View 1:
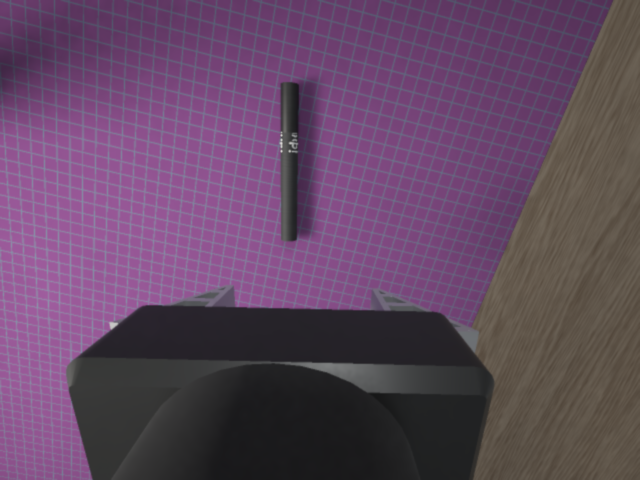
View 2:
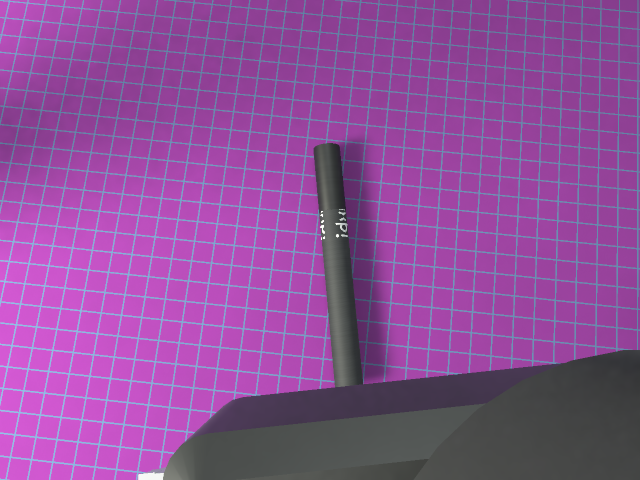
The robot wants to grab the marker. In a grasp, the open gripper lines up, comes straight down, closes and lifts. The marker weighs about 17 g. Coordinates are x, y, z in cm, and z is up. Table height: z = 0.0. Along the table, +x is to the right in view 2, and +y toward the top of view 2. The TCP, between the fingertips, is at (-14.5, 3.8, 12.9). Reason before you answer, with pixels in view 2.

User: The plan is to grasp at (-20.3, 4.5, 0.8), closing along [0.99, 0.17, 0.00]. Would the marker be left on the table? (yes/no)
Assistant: Open fingertips: (213, 387) and (355, 361)
Their height above the table: 0.8 cm
Way in: a finger hits the marker at (353, 348).
Answer: yes
